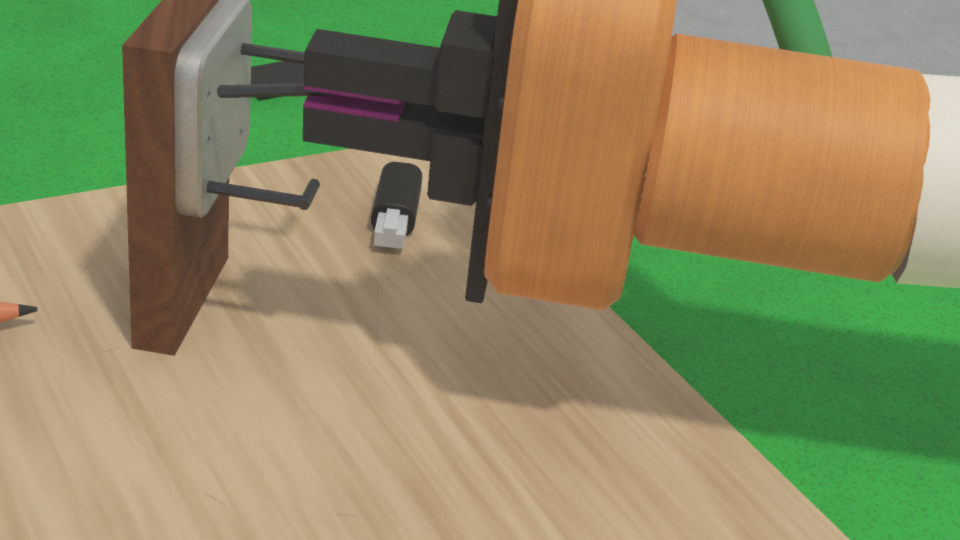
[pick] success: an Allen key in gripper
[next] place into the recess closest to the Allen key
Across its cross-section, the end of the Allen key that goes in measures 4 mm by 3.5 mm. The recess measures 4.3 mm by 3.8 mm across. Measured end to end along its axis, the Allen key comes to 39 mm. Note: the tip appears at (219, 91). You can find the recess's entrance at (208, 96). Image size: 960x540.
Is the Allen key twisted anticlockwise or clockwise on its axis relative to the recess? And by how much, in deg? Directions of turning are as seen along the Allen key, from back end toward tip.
Unclear from this view: somewhere between 9° clockwise and 27° anticlockwise. A closer look or another angle would help.
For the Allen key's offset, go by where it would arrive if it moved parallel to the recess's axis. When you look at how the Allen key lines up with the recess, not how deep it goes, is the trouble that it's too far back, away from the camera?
No
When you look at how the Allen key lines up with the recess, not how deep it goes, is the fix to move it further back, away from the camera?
Yes
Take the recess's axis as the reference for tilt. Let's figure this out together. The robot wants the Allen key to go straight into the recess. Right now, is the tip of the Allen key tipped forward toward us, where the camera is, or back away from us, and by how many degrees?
Back away from us, 12 degrees.
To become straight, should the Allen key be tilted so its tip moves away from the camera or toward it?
It should be tilted so its tip moves toward the camera.
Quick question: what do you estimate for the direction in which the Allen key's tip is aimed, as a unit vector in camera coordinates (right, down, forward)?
[-0.96, -0.01, 0.27]
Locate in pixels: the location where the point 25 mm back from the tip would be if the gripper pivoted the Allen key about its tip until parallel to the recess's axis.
(297, 104)
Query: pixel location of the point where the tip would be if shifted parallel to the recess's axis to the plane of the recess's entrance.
(207, 89)
